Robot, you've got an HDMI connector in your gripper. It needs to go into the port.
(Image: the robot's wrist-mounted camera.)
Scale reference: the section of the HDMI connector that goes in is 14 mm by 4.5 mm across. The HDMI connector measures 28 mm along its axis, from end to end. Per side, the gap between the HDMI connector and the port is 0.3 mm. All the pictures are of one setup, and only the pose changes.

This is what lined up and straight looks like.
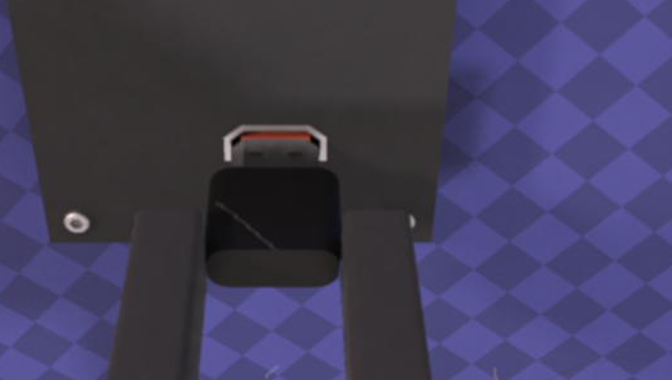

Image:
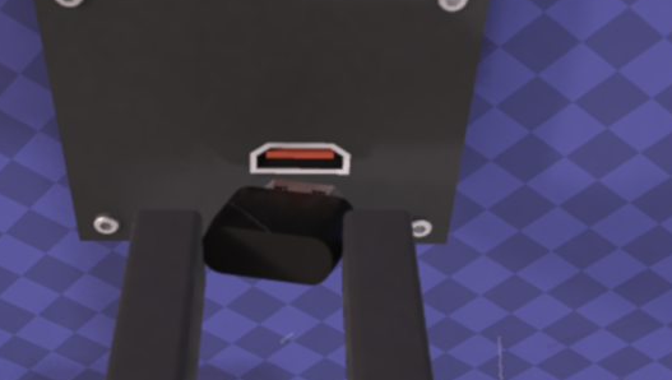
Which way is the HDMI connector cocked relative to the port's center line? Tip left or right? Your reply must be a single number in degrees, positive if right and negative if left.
11.3

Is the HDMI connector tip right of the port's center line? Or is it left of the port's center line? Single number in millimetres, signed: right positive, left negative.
0.6

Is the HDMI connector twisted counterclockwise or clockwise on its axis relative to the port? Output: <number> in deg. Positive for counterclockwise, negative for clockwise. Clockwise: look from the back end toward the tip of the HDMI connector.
0.7

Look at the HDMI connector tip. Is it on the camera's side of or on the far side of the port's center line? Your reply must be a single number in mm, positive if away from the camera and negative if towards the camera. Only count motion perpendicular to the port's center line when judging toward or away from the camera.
1.9

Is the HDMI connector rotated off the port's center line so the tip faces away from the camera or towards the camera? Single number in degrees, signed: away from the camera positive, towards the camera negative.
29.2
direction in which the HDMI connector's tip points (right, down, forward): [0.20, -0.26, 0.94]
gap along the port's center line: 6.6 mm

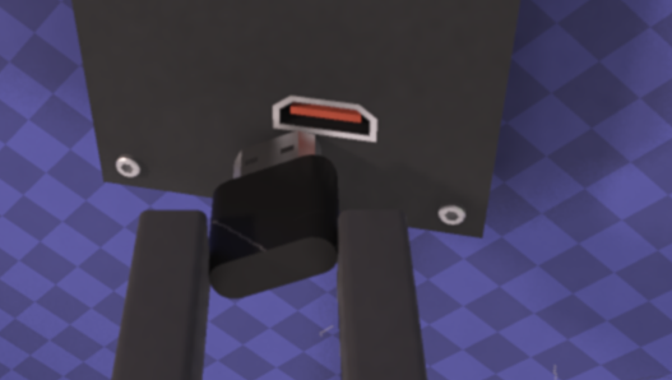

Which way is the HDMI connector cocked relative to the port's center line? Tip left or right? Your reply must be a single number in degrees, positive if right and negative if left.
-10.7

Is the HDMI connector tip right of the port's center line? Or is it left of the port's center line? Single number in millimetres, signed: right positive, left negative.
-5.9

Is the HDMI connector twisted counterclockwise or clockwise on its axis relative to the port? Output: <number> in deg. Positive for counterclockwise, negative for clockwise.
22.6

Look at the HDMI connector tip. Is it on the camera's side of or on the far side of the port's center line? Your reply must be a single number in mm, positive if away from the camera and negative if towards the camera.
8.2

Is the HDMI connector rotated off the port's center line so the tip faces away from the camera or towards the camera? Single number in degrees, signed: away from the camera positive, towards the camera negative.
8.1
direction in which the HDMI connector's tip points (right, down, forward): [0.00, -0.60, 0.80]
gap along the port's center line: 1.7 mm

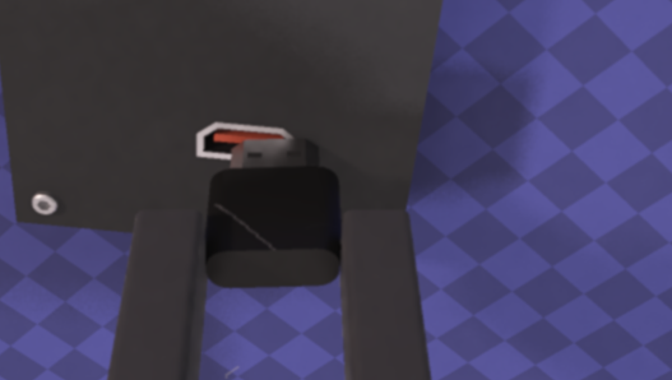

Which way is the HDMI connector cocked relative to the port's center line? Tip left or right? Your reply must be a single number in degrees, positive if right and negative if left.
-3.7

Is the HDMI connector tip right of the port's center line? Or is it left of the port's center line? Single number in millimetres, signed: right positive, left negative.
4.4

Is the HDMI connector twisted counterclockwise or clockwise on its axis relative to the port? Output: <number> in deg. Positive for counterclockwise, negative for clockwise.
6.2
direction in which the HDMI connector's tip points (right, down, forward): [0.00, -0.60, 0.80]
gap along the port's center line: 0.6 mm

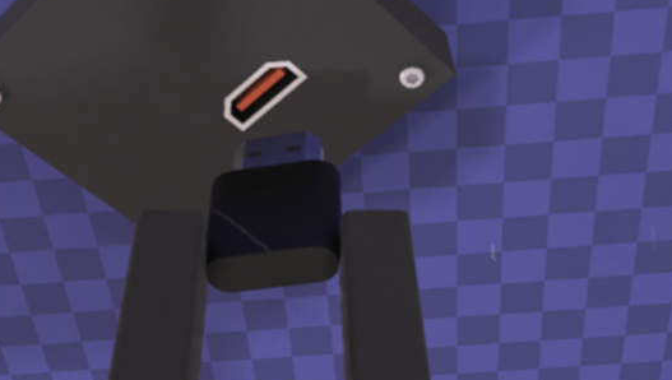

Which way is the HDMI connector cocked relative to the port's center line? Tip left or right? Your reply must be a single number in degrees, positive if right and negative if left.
0.9

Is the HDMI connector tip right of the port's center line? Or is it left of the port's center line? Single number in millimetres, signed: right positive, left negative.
3.2

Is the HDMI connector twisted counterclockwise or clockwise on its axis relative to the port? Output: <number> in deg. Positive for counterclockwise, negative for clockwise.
-34.4

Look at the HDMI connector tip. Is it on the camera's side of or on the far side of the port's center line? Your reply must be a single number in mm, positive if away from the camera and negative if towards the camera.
-4.0

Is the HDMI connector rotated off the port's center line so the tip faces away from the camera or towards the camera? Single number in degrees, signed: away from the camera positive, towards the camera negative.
-2.2
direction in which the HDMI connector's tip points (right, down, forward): [0.02, -0.63, 0.78]
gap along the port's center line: 20.8 mm

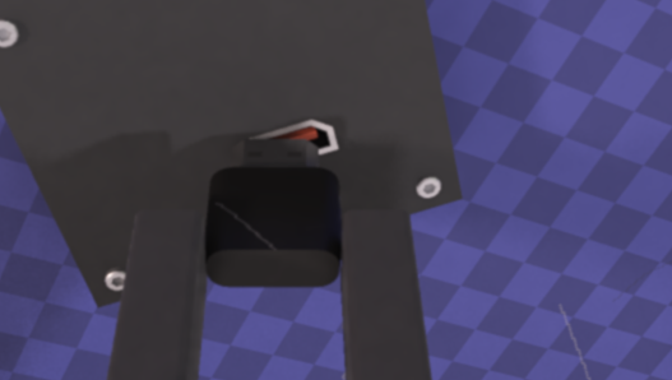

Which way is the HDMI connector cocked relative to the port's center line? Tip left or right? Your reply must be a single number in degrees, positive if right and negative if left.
9.7

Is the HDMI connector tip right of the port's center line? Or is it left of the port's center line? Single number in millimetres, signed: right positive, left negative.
-1.6

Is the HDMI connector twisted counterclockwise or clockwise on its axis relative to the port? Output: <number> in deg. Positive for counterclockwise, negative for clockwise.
-13.5

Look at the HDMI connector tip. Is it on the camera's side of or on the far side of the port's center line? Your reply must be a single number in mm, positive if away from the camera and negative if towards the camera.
-1.2

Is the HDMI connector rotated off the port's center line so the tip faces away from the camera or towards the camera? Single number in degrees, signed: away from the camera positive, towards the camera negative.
-0.2
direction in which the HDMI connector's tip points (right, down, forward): [0.00, -0.60, 0.80]
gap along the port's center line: 1.7 mm

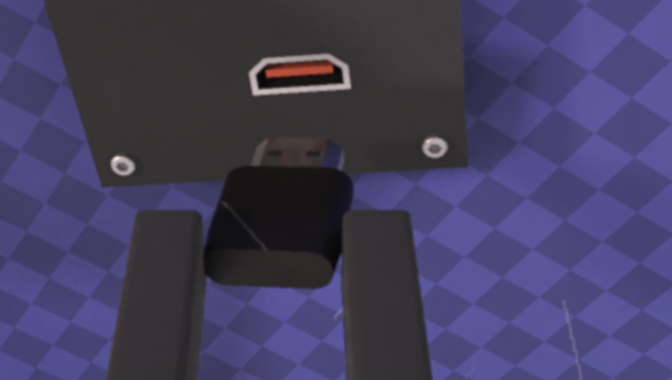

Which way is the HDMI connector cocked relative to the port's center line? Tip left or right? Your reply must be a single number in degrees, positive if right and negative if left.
5.3

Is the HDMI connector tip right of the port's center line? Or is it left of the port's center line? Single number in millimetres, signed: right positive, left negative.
1.7

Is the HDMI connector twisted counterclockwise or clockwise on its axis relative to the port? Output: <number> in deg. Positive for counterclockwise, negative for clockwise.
-1.0

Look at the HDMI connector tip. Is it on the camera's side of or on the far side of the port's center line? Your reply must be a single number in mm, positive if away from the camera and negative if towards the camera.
5.8

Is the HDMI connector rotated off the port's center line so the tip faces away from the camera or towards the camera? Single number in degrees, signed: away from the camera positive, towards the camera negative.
-1.2
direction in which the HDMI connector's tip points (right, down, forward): [0.17, -0.61, 0.78]
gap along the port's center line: 12.4 mm

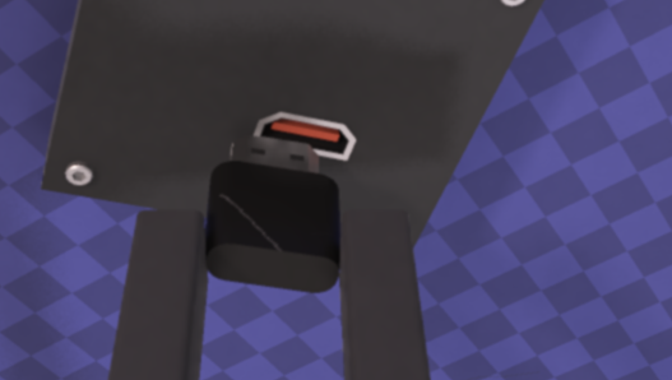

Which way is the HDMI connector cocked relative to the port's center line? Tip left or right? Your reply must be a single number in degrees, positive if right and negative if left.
3.8

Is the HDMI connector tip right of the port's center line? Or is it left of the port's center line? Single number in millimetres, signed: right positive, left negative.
-5.2

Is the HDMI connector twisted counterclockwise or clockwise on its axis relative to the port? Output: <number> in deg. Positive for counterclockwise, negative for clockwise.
6.0

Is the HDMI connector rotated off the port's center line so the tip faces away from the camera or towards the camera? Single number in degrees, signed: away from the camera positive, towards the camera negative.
3.5
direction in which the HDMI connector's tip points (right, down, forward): [0.00, -0.60, 0.80]
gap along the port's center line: 2.8 mm
